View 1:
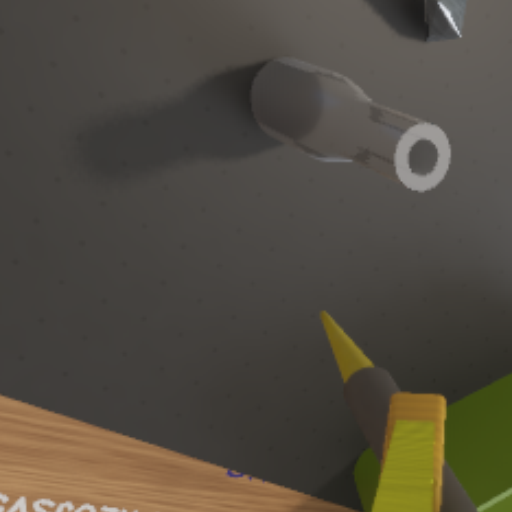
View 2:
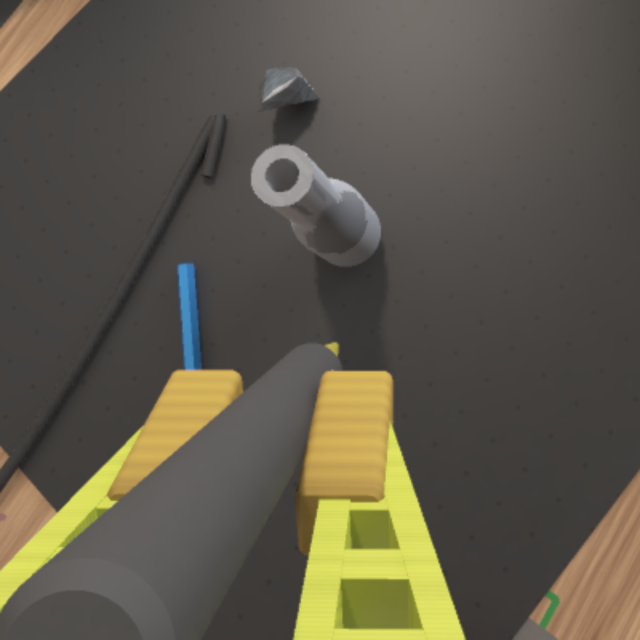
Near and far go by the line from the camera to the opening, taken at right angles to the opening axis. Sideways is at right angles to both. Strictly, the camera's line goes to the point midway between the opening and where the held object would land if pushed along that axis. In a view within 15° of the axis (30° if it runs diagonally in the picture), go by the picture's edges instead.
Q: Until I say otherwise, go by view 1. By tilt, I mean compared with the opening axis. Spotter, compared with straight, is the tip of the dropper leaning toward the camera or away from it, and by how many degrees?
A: Away from the camera, 5°
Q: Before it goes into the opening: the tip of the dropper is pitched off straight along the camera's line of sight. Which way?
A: Away from the lens
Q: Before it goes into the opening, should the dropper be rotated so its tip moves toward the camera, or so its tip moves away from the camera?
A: It should be rotated so its tip moves toward the camera.
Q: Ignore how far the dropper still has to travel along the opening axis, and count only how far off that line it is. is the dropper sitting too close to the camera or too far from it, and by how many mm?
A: too close to the camera, 19 mm
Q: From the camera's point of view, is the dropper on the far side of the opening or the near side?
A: The near side
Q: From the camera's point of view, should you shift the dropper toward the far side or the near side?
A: The far side
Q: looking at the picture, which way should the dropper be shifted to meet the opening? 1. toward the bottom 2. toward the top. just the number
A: 2
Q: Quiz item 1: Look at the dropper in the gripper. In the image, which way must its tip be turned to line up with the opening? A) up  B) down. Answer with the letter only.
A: B
